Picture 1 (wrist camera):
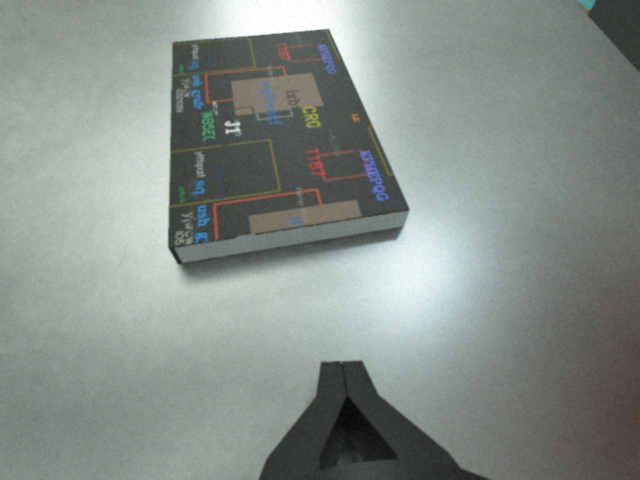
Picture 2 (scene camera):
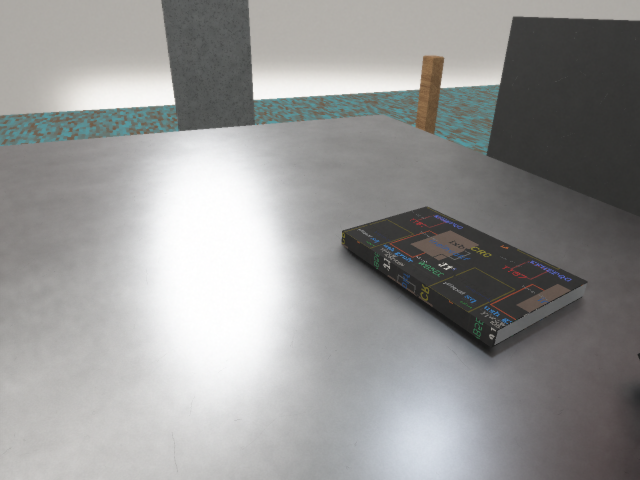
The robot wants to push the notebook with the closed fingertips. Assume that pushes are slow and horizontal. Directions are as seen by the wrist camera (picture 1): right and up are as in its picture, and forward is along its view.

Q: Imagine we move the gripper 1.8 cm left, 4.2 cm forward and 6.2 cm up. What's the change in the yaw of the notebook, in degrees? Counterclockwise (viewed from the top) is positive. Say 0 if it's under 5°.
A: 0

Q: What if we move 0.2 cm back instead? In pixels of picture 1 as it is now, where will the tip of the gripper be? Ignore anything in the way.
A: (342, 383)
